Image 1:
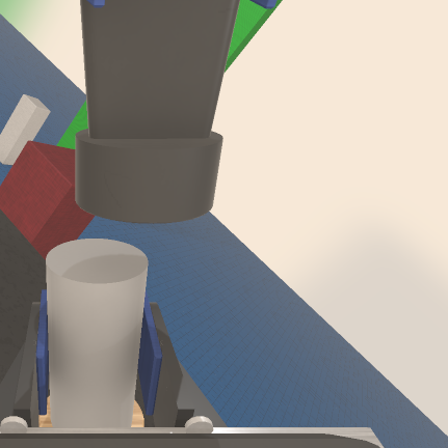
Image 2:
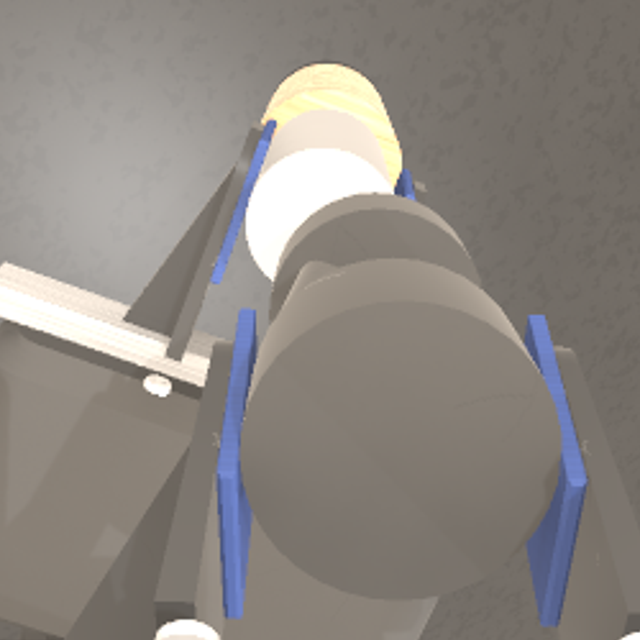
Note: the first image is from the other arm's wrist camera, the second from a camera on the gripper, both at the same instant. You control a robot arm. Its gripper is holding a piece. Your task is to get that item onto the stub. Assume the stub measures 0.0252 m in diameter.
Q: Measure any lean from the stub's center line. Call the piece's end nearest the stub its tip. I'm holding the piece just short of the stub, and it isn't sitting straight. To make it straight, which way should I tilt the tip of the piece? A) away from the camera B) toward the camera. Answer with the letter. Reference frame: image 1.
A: A
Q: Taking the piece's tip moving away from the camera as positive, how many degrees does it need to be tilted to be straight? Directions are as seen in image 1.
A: 2°
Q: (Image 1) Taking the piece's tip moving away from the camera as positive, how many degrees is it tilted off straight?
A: -2°
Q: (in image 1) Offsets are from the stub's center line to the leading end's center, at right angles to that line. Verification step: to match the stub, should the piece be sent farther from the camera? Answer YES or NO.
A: YES
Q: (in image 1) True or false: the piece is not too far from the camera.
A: True
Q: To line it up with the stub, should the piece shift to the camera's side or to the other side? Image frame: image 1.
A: the other side
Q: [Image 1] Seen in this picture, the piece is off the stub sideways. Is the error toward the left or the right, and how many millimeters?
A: Toward the right, 9.9 mm
